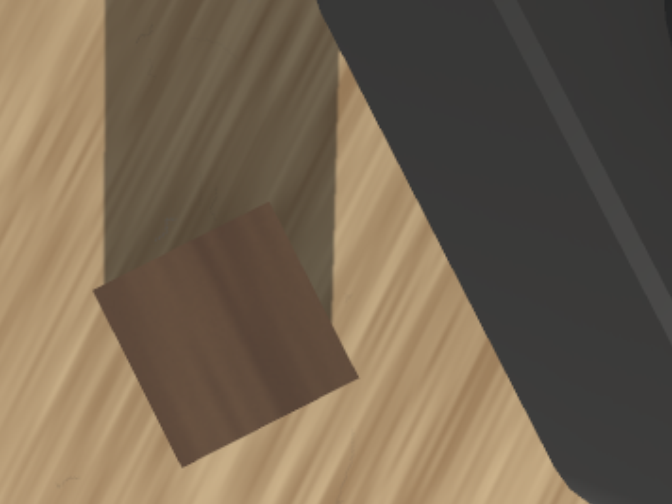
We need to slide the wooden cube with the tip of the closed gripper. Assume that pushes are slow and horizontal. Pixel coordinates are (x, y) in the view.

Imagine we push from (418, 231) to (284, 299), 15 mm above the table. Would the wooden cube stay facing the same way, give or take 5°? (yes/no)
yes
